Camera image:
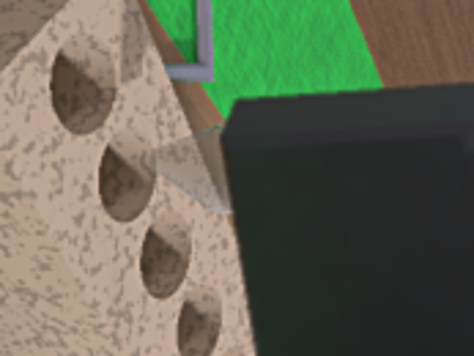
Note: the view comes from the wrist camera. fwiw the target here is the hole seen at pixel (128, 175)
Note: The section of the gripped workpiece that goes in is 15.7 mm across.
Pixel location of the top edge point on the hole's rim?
[133, 127]
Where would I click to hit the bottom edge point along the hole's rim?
[123, 223]
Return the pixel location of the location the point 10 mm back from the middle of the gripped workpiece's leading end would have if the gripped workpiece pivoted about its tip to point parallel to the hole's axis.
[202, 162]
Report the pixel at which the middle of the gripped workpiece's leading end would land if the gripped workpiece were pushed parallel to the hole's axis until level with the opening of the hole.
[105, 154]
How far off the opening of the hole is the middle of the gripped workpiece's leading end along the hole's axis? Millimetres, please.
11.4 mm
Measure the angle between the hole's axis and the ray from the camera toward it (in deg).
54.6°
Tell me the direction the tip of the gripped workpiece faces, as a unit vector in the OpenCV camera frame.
[-0.91, -0.10, 0.40]
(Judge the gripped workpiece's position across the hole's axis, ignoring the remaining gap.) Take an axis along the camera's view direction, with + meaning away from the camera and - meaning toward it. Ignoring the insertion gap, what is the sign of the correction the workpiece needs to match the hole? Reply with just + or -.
+
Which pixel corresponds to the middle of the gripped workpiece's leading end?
[156, 158]
